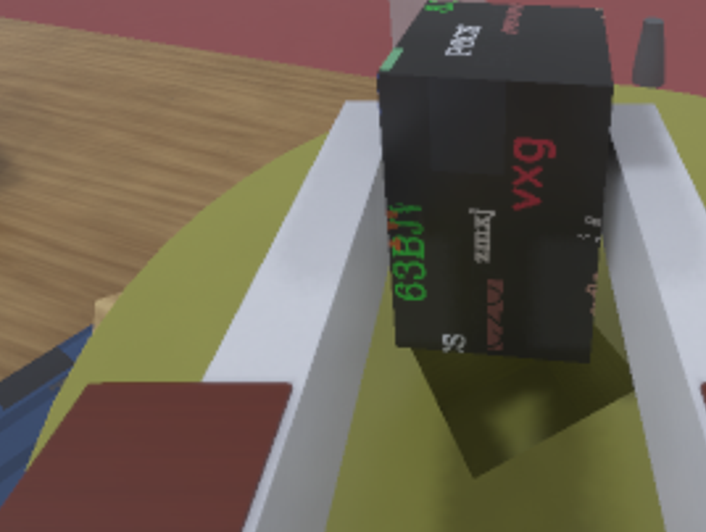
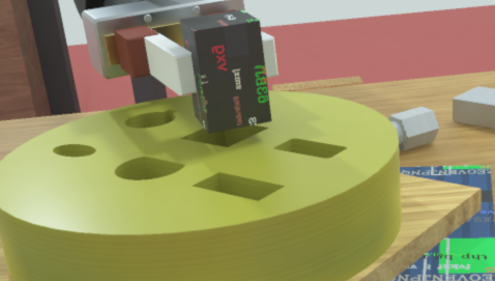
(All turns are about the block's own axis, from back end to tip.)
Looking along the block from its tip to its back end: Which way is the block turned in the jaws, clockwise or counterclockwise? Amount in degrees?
6 deg counterclockwise
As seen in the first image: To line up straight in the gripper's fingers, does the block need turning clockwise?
No
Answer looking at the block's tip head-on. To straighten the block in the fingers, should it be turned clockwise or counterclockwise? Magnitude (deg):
6 deg clockwise
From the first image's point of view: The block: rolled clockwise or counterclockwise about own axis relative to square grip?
Clockwise
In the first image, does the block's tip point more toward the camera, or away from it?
Away
